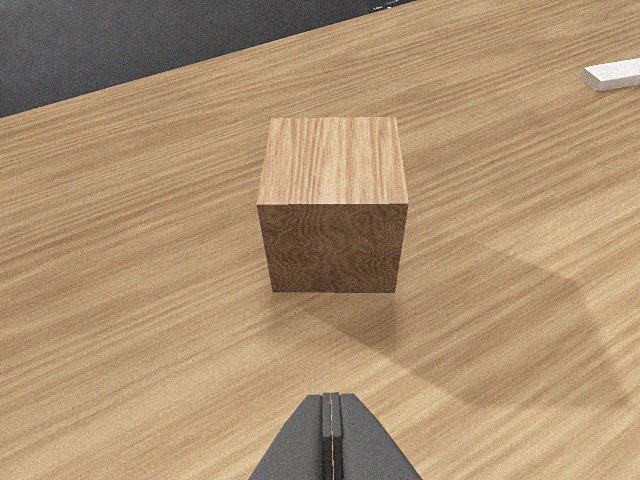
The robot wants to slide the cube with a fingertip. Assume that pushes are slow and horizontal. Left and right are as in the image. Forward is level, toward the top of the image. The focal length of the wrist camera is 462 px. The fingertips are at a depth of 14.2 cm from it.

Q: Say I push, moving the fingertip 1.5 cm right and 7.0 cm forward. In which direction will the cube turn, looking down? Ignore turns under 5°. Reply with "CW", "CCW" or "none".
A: CCW

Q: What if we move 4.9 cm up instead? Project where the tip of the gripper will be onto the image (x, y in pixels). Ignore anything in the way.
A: (328, 331)

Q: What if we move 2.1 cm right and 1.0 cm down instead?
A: (397, 425)
